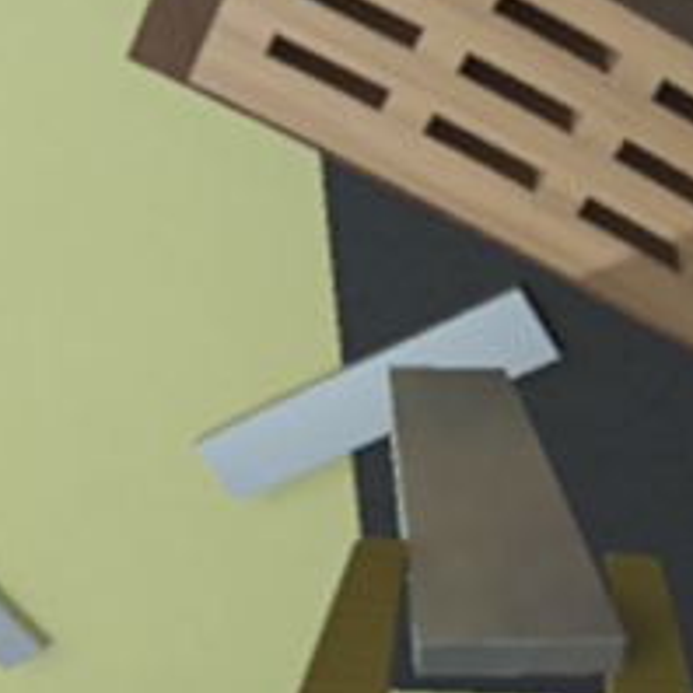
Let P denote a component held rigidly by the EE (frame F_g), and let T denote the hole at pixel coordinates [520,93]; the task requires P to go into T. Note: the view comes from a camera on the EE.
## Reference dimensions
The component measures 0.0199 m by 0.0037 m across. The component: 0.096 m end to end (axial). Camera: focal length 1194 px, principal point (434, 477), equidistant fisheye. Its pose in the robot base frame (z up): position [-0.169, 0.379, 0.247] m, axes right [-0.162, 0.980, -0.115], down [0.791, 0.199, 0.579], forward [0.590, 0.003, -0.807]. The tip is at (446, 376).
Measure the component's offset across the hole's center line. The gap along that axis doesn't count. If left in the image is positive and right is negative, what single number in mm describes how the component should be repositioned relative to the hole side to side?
-2.8 mm
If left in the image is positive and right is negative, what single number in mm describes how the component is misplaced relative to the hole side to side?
+2.8 mm
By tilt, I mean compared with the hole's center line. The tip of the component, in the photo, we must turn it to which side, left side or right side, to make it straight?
right
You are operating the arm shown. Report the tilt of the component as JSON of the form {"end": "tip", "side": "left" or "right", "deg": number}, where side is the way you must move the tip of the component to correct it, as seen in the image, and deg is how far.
{"end": "tip", "side": "right", "deg": 7.7}
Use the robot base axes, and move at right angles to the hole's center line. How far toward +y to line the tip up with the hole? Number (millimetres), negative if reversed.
2.5
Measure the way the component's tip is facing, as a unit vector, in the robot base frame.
[0.28, -0.13, -0.95]
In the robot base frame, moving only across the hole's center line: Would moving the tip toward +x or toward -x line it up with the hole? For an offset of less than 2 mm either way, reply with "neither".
-x
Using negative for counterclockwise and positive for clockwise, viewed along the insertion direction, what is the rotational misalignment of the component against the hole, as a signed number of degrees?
-26.3°
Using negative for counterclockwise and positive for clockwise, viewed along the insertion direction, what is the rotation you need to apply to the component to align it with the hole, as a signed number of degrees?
+26.3°
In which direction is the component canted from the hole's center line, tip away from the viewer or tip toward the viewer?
away
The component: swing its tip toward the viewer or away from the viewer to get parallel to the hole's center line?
toward
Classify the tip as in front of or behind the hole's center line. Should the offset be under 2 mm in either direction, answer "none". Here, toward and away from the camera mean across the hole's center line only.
behind
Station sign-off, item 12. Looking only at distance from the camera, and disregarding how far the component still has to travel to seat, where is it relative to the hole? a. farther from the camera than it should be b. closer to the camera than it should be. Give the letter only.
a
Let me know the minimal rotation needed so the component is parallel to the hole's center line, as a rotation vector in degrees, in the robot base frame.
[8, 16, 0]
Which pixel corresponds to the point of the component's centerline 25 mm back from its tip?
(458, 423)
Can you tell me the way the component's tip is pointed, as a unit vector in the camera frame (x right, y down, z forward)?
[-0.07, -0.36, 0.93]
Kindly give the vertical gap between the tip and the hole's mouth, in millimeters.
4.1
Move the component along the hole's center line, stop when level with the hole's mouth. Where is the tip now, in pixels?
(448, 364)
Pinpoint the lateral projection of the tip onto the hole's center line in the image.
(518, 101)
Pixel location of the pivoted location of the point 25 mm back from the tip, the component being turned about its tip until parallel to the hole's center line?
(428, 460)
